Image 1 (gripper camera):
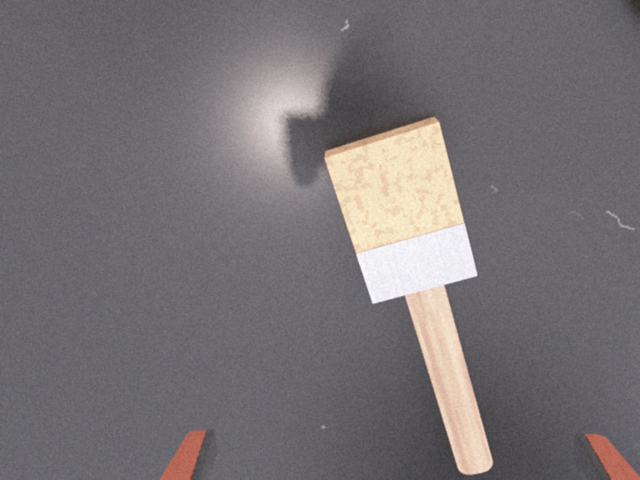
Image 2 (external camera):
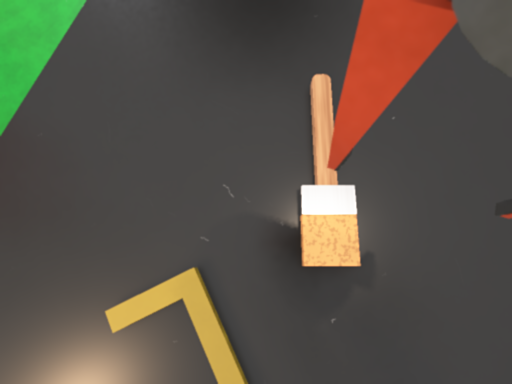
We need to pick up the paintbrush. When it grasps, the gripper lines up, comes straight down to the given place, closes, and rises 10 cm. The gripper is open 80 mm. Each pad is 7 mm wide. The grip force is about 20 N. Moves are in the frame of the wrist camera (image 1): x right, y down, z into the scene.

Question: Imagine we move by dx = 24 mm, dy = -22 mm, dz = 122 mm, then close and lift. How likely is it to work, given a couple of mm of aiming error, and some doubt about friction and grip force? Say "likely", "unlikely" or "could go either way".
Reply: unlikely

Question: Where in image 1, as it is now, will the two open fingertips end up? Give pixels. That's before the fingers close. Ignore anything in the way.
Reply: (320, 292) and (501, 292)
